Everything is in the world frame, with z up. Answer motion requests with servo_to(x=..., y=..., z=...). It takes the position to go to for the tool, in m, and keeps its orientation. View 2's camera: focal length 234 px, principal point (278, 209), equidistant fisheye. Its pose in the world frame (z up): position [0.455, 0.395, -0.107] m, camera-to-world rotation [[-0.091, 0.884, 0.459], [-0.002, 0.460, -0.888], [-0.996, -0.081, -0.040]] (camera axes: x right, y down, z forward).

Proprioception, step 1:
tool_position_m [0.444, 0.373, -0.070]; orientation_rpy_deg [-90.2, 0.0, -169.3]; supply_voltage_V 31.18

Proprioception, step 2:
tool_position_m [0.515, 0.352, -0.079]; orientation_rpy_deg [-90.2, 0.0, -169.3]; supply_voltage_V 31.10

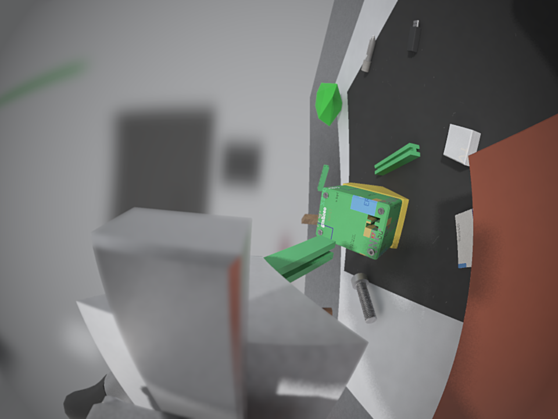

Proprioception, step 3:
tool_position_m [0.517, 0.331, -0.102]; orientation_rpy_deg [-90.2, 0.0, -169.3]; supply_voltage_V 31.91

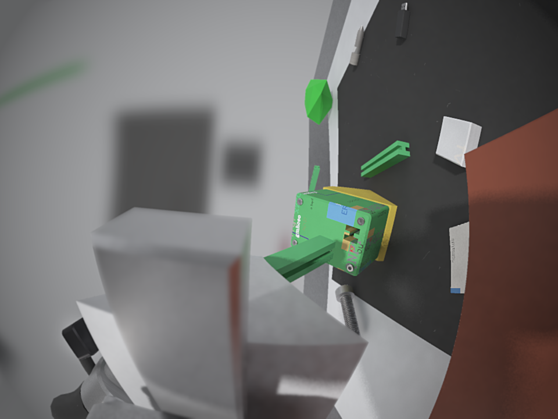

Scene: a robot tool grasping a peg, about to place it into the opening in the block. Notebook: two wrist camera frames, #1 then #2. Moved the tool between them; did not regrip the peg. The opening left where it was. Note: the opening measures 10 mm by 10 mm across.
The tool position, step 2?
[0.515, 0.352, -0.079]
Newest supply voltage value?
31.91 V
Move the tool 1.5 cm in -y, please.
servo_to(x=0.517, y=0.316, z=-0.102)
